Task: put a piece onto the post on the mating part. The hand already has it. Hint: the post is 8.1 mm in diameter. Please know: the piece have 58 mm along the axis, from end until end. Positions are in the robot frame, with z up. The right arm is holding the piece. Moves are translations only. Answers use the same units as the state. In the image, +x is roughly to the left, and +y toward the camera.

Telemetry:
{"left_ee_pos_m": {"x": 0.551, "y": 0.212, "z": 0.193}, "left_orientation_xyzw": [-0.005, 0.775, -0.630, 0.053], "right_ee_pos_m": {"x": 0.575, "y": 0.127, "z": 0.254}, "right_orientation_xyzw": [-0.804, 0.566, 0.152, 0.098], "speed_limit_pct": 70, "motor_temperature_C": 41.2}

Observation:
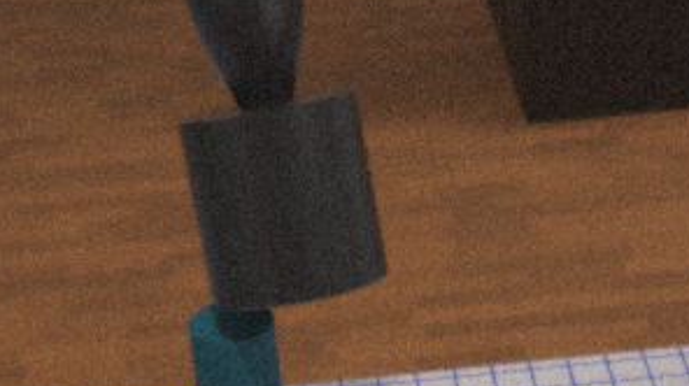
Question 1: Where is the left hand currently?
{"x": 0.551, "y": 0.212, "z": 0.193}

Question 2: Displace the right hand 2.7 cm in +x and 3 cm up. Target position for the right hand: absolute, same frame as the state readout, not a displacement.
{"x": 0.602, "y": 0.127, "z": 0.284}

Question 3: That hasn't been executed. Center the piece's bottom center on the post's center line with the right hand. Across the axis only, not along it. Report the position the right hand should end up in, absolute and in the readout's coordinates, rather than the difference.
{"x": 0.582, "y": 0.127, "z": 0.254}

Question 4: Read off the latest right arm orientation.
[-0.804, 0.566, 0.152, 0.098]
